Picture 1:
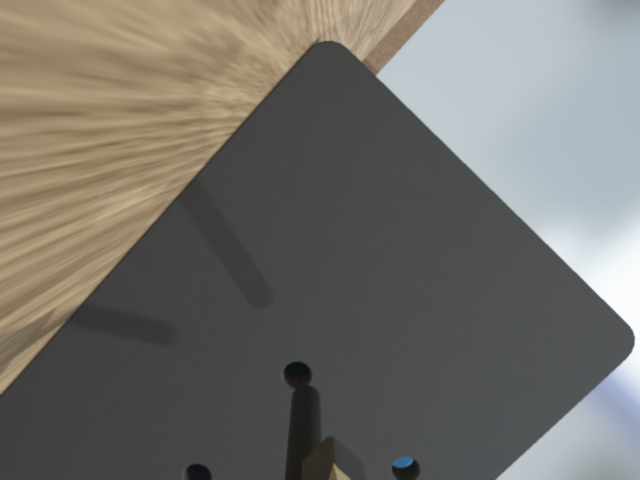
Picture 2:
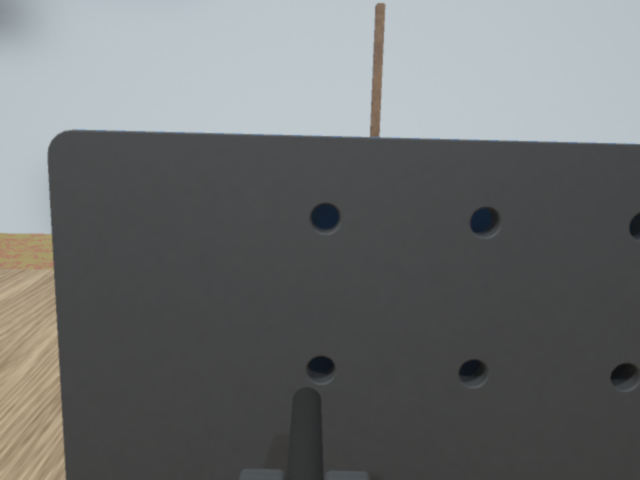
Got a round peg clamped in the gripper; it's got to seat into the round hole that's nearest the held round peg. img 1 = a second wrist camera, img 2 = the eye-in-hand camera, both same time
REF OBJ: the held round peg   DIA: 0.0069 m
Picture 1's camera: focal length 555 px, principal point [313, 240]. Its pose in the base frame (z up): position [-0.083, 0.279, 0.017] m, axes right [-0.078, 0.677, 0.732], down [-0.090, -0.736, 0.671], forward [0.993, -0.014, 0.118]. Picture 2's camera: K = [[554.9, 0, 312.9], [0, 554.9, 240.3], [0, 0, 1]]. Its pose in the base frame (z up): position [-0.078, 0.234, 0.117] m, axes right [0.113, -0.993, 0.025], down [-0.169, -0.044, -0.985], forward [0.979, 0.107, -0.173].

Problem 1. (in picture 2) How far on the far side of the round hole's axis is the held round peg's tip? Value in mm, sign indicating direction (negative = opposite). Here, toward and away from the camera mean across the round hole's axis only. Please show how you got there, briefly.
Picture 2: leading end at [306, 400], round hole at [321, 370]
Picture 1: leading end at [305, 398], round hole at [296, 375]
Let g be the gap along the axis, d the offset away from picture 2's camera, and s the offset to the right in picture 2
s ≈ -3.7 mm
In picture 2 it looks 6.9 mm out along the axis: 0.39 g + 0.92 d + 0.03 s = 6.9
In picture 1 it looks 5.2 mm out along the axis: 0.4 g - 0.55 d + 0.73 s = 5.2
Solving: g = 19.1 mm, d = -0.5 mm
Final answer: -0.5
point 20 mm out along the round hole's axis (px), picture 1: [294, 410]
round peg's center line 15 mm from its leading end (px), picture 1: [305, 430]
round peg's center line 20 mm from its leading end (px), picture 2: [305, 445]
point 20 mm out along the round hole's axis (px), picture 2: [322, 404]
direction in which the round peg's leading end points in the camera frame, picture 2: [0.00, -0.17, 0.98]
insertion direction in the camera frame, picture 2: [0.00, -0.17, 0.98]
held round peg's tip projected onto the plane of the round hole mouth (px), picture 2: [307, 368]
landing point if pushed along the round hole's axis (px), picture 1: [306, 366]
